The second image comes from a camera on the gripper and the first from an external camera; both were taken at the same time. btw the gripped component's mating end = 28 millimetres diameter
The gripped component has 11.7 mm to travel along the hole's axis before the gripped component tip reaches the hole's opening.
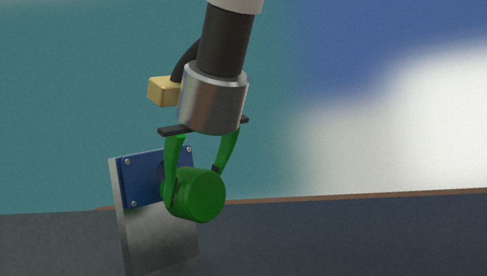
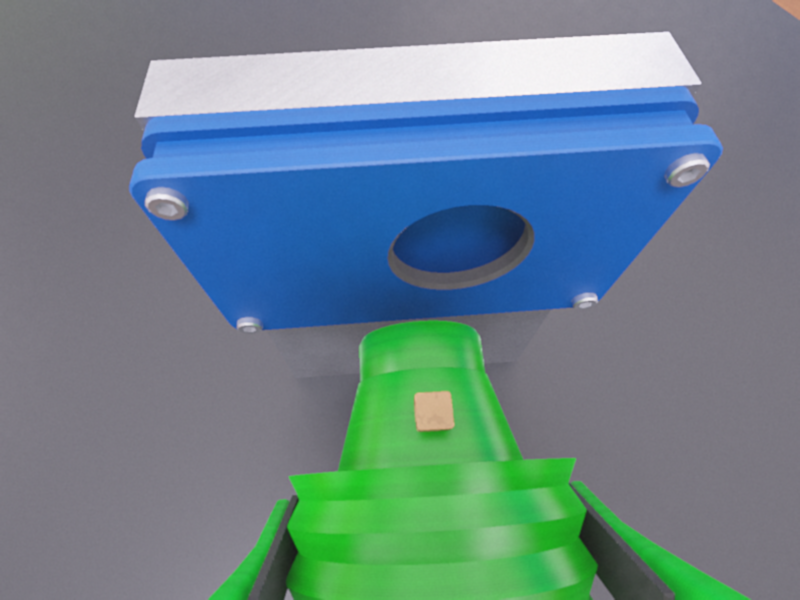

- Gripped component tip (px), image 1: (168, 189)
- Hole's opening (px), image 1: (166, 172)
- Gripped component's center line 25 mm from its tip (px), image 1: (182, 191)
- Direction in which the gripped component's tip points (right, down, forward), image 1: [-0.69, -0.06, 0.72]
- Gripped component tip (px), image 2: (419, 339)
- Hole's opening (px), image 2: (460, 253)
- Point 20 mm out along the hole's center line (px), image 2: (475, 339)
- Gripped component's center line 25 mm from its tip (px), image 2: (428, 452)
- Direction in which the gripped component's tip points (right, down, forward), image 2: [-0.06, -0.92, 0.38]
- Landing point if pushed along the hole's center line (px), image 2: (414, 295)
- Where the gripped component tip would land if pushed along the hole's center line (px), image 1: (162, 189)
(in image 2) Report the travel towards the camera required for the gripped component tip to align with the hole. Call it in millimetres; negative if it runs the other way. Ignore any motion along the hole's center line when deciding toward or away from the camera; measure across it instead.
15.9
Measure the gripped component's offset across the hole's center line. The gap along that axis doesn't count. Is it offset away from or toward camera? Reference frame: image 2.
Away
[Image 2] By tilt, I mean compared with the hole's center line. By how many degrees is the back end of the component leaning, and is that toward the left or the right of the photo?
2.1°, toward the left.
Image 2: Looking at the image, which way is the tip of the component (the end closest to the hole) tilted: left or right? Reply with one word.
right
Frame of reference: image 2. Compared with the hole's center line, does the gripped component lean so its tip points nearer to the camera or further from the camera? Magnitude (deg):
Nearer, 6.5°
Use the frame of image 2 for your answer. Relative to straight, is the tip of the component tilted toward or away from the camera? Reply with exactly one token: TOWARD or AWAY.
TOWARD
